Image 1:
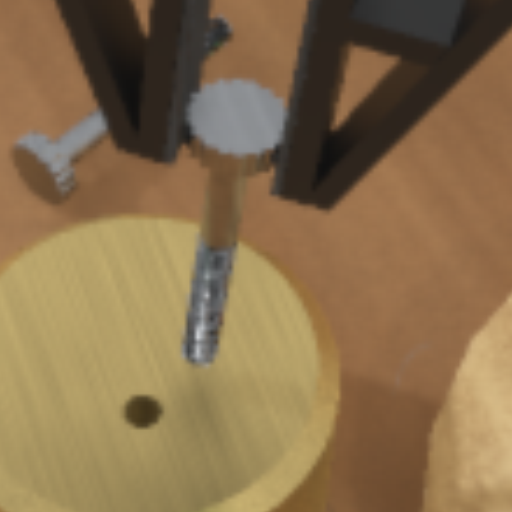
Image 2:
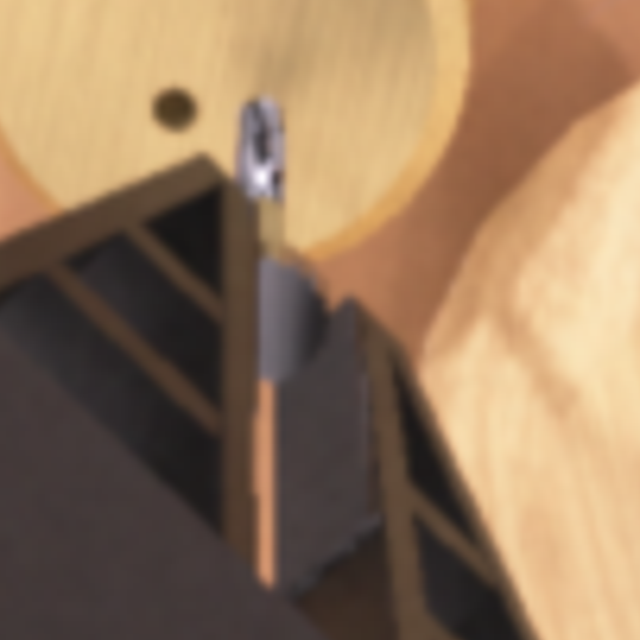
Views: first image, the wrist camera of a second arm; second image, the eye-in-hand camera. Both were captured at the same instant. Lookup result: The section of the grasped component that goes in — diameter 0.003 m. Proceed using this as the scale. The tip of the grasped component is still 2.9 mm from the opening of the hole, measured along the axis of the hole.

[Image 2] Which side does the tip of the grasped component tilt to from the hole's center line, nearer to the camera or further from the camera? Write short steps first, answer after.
Tip at (260, 118)
20 mm back along its center line: (260, 264)
If it were straight, that would be at (214, 265)
The difference has a component of 15.7 px nearer to the camera
At about 16.73 px/mm, that's 15.7 / 16.73 = 0.9 mm
Its tail end leans asin(0.9 / 20) = 3° that way, so its tip points further from the camera
Answer: Further

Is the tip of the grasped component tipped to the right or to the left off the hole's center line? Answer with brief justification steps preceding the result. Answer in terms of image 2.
Tip at (260, 118)
20 mm back along its center line: (260, 264)
If it were straight, that would be at (214, 265)
The difference has a component of 43.6 px to the right
At about 18.25 px/mm, that's 43.6 / 18.25 = 2.4 mm
Its tail end leans asin(2.4 / 20) = 7° that way, so its tip points to the left
Answer: Left
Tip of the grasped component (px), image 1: (199, 352)
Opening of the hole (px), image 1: (142, 411)
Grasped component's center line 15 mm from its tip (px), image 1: (219, 228)
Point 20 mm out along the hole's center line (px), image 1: (132, 263)
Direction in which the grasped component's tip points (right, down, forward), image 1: [-0.11, 0.50, 0.86]
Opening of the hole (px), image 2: (175, 110)
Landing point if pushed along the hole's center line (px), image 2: (265, 100)
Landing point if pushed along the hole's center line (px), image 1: (199, 371)
